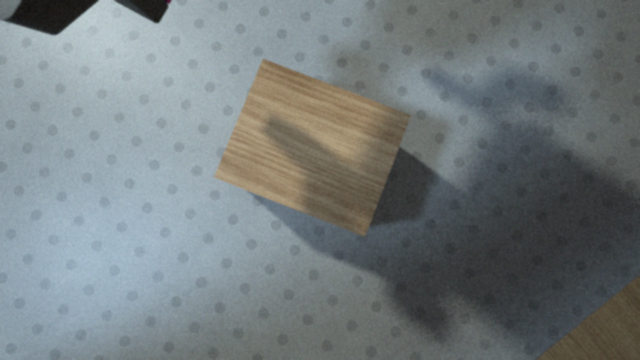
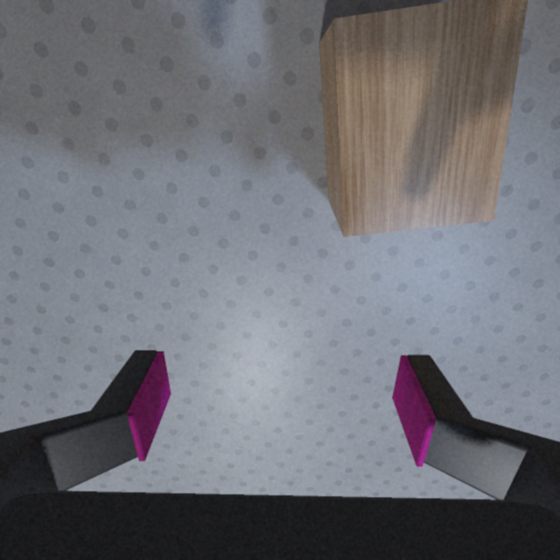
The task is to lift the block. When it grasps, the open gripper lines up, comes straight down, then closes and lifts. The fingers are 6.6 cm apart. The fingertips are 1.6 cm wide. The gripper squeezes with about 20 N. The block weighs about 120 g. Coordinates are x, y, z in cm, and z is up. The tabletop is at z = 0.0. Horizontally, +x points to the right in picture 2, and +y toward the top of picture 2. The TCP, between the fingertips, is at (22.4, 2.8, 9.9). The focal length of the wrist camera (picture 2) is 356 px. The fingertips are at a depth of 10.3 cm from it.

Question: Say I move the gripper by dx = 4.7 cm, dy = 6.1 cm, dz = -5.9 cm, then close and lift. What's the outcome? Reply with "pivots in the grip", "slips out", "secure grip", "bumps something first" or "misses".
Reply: secure grip

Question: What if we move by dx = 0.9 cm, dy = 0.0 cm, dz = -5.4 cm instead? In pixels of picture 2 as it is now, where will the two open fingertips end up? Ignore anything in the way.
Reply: (227, 285) and (382, 288)

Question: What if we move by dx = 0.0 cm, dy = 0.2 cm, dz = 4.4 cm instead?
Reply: (94, 529) and (465, 537)

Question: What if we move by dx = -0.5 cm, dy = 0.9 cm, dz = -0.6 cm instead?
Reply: (153, 333) and (378, 337)

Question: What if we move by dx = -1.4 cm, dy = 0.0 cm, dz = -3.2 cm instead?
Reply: (155, 313) and (333, 315)
